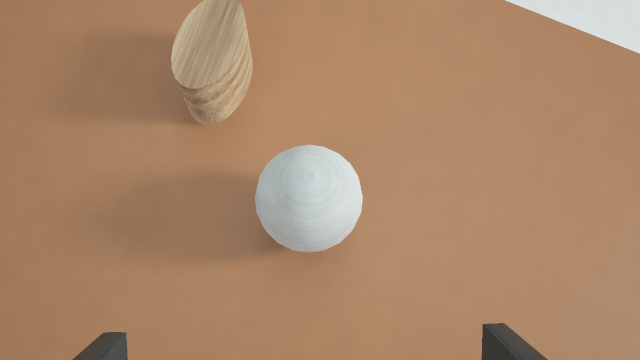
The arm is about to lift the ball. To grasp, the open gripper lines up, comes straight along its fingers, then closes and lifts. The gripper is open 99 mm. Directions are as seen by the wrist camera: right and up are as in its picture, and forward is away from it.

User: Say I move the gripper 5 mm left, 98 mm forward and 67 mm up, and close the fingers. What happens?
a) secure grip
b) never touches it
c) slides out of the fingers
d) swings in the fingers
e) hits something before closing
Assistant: c

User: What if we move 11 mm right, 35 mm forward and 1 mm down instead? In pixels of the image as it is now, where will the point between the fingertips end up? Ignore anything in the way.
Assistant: (341, 315)

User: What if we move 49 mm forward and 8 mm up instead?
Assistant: (310, 279)
